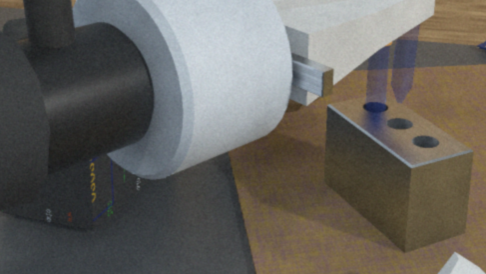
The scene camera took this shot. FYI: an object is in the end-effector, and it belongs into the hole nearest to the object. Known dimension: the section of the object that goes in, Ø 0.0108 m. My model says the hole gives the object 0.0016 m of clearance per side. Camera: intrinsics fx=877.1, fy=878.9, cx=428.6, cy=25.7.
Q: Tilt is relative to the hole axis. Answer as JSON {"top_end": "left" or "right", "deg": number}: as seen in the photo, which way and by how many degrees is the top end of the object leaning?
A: {"top_end": "right", "deg": 2}
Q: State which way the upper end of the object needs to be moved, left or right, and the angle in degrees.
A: Left, 2 degrees
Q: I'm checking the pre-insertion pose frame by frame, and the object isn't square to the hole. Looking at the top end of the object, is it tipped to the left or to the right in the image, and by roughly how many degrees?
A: To the right, about 2°
